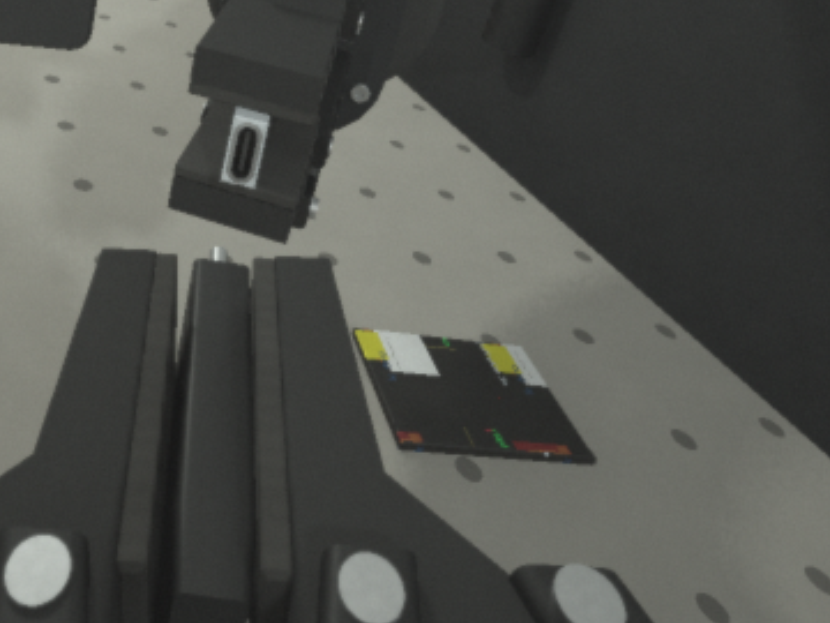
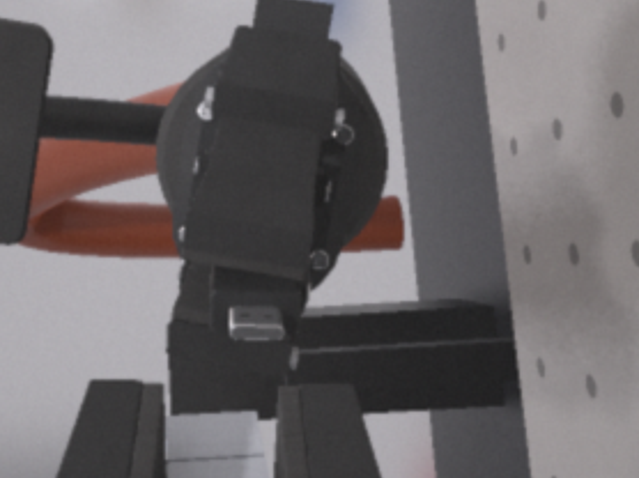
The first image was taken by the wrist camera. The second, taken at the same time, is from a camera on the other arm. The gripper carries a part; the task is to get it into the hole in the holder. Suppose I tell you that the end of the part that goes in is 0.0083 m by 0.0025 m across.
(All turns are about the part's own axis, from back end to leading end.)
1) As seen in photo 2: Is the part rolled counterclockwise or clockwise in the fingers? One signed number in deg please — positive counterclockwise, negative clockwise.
7
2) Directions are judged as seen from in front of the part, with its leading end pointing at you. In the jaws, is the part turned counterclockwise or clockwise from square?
counterclockwise
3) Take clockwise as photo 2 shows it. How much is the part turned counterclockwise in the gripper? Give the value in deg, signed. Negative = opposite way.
7
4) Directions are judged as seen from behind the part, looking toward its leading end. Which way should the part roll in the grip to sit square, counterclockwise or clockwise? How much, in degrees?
7° counterclockwise
